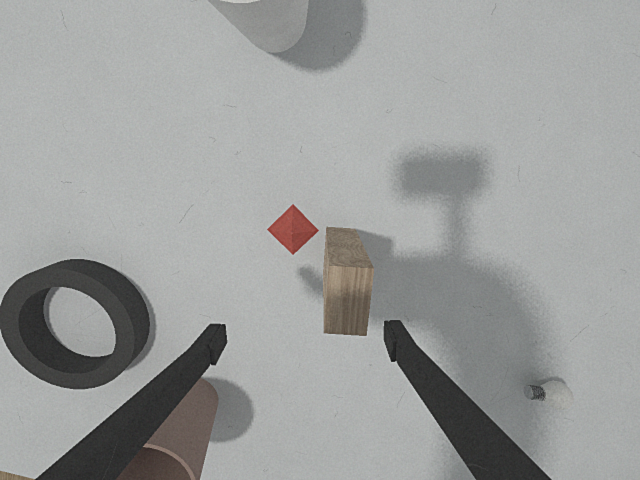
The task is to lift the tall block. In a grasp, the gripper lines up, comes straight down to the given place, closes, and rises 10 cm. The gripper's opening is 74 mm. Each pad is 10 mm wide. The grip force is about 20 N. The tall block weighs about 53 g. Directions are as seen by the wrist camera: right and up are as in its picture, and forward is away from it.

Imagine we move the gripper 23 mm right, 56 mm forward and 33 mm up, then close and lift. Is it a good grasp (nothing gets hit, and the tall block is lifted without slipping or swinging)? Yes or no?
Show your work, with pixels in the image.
Open fingertips: (287, 256) and (403, 254)
Their height above the table: 55 mm
Way in: clear.
The fingers overlap it by 43 mm from their tips.
Width at the pads: 23 mm
Once gripped, the pads press on it about 5° from head-on.
Weight: about 53 g
Center of mass: (342, 270), 13 mm horizontally from the middle of where it's gripped
The pads can hold that.
Answer: Yes
